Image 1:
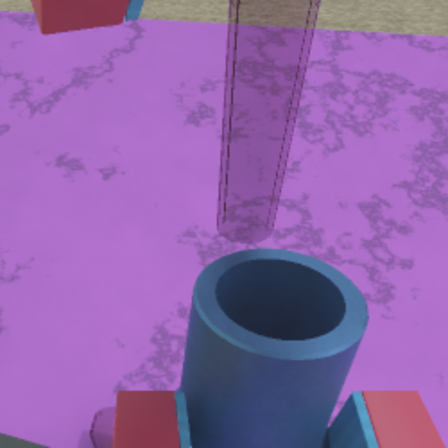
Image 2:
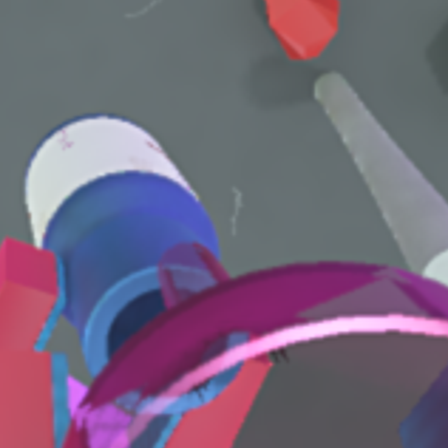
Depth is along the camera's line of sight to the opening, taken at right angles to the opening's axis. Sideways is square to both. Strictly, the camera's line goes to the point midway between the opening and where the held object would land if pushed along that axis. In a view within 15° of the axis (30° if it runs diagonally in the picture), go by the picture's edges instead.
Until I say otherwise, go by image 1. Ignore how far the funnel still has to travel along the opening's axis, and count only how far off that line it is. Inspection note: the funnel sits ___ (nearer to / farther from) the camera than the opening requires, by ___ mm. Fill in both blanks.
Farther from, 9.3 mm

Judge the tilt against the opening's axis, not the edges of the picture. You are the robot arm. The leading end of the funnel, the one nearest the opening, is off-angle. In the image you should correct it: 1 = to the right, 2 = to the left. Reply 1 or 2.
2

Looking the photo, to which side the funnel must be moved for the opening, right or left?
Right
